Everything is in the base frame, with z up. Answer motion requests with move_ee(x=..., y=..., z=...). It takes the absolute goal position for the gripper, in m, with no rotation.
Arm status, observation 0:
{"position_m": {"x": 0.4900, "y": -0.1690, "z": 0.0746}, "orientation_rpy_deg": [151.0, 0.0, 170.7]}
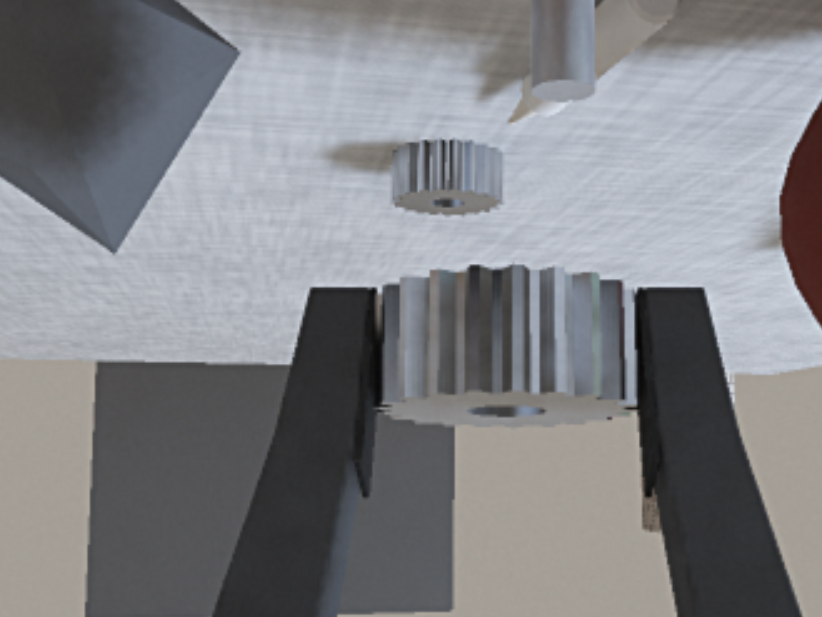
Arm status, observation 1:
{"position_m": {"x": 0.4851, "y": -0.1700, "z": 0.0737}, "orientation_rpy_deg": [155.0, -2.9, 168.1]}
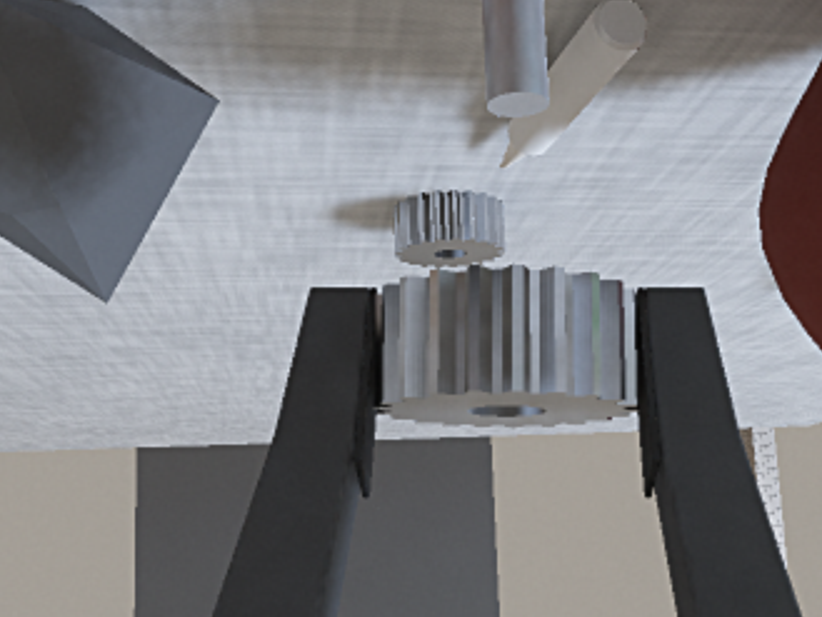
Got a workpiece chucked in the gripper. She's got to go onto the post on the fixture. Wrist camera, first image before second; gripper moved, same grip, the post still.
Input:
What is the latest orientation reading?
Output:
[155.0, -2.9, 168.1]
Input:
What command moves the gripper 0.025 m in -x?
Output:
move_ee(x=0.4601, y=-0.1700, z=0.0737)
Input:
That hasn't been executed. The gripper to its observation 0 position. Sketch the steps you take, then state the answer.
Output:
Now at {"x": 0.4851, "y": -0.1700, "z": 0.0737}
Move by {"x": 0.0049, "y": 0.0010, "z": 0.0009}
x: 0.4851 + 0.0049 = 0.4900
y: -0.1700 + 0.0010 = -0.1690
z: 0.0737 + 0.0009 = 0.0746
Answer: move_ee(x=0.4900, y=-0.1690, z=0.0746)
